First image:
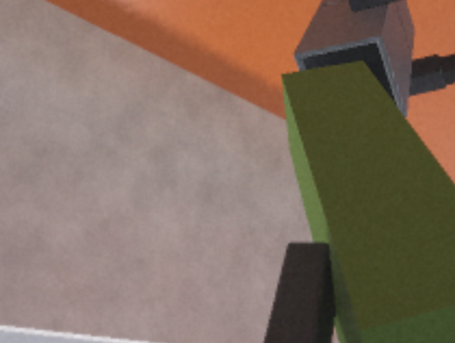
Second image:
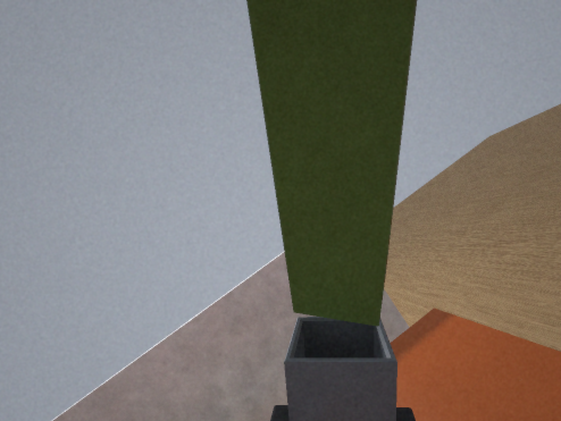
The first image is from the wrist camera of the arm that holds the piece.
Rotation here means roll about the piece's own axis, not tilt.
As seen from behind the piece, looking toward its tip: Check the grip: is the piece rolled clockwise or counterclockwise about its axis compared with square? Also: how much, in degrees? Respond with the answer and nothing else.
1° counterclockwise
